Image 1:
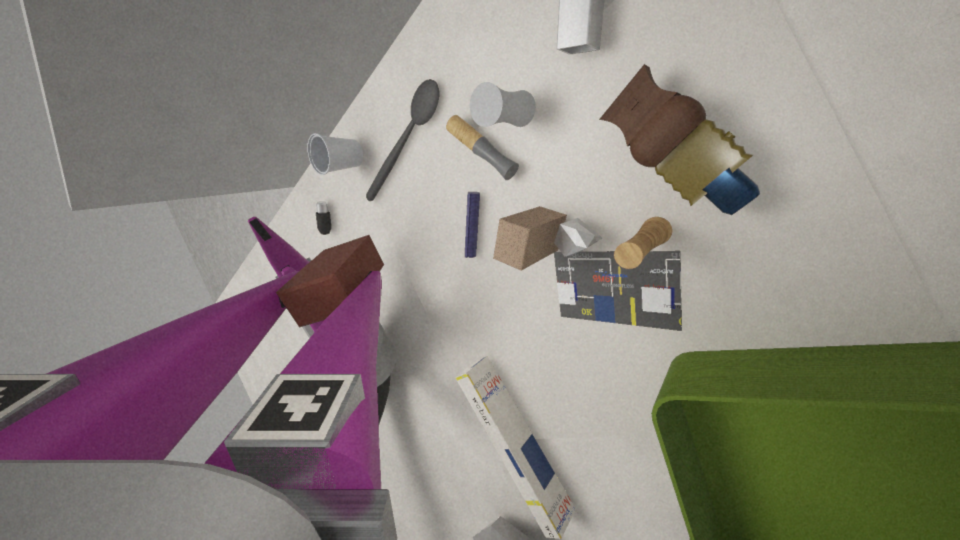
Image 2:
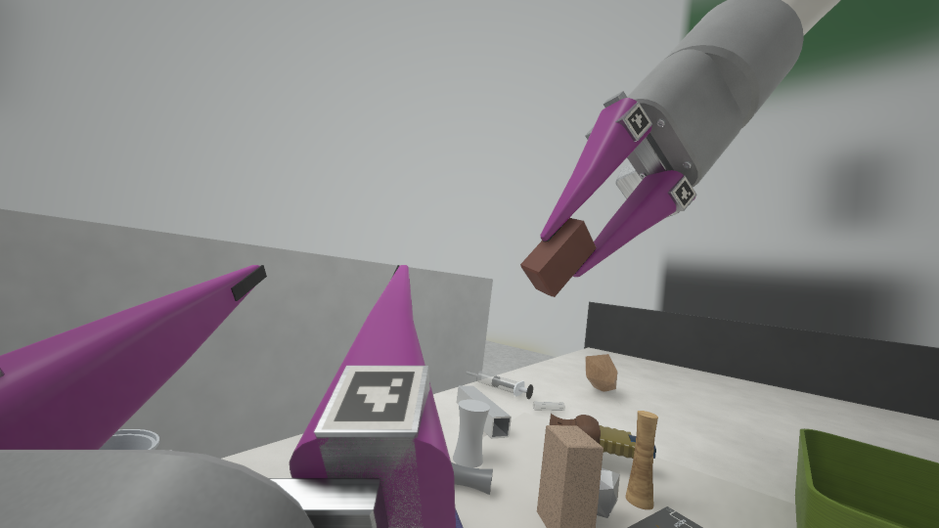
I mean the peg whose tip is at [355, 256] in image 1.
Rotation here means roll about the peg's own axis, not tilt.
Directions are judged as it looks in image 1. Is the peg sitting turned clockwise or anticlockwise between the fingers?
Anticlockwise
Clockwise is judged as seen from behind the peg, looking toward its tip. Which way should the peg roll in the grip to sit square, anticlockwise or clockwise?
Clockwise
